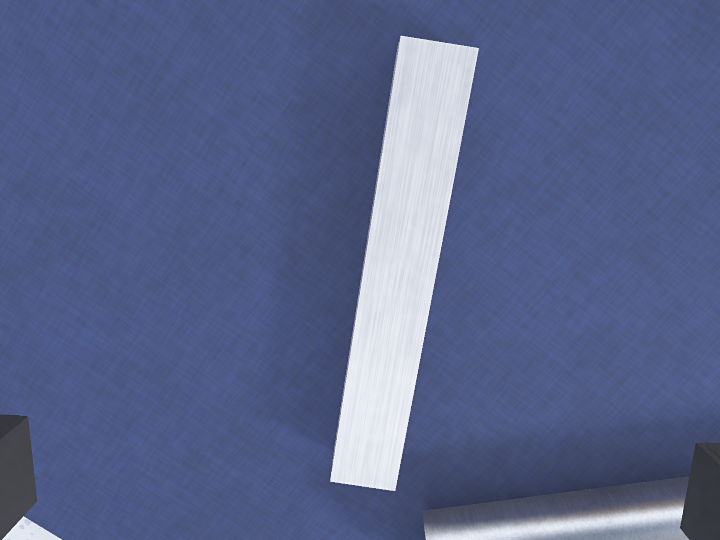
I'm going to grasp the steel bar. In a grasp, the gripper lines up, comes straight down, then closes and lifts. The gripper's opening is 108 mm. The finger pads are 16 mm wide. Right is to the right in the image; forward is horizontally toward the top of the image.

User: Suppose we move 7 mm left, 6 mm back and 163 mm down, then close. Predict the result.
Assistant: It's held firmly, and lifts cleanly.
